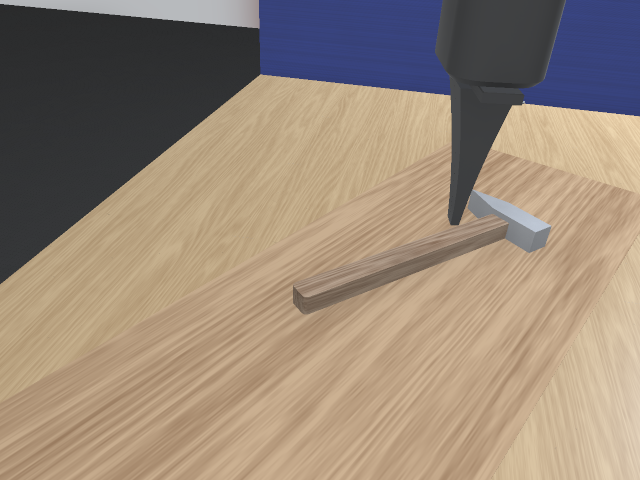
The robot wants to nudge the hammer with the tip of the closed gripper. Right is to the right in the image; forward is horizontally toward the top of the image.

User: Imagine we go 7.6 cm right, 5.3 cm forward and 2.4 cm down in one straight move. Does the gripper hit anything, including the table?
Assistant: No
